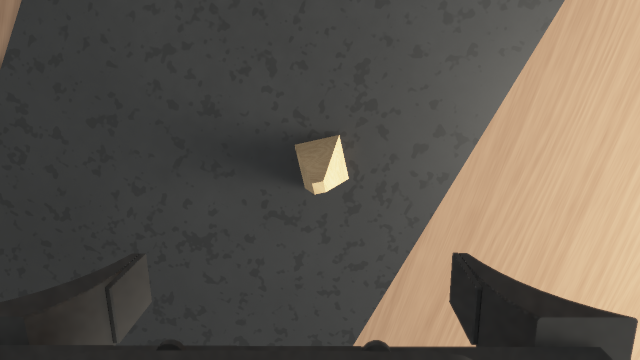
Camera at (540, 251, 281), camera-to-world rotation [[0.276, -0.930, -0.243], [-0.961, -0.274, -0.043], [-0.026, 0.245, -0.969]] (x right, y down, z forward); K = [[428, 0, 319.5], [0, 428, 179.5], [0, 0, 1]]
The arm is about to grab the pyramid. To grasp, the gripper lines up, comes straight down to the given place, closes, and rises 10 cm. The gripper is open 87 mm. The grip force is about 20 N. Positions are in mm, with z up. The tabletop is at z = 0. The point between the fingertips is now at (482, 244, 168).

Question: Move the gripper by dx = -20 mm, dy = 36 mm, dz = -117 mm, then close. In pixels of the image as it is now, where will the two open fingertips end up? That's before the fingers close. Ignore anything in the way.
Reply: (166, 195) and (321, 194)

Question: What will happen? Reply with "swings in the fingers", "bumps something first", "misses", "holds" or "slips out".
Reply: bumps something first
